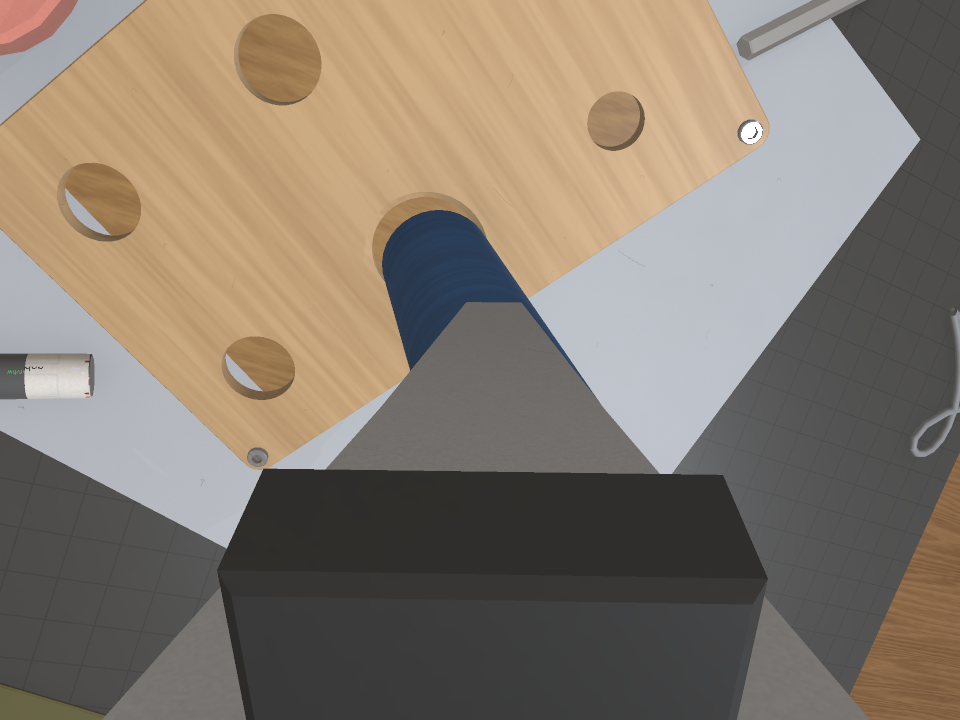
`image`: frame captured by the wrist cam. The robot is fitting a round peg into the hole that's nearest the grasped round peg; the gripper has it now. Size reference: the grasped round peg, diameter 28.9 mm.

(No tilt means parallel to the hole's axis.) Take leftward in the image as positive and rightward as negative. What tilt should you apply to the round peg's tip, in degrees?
-9°
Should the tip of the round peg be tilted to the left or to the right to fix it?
The tip should be tilted to the right.
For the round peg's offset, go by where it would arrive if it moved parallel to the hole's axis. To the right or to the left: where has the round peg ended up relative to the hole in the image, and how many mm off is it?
To the right, 2 mm
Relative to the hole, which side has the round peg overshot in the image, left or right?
Right
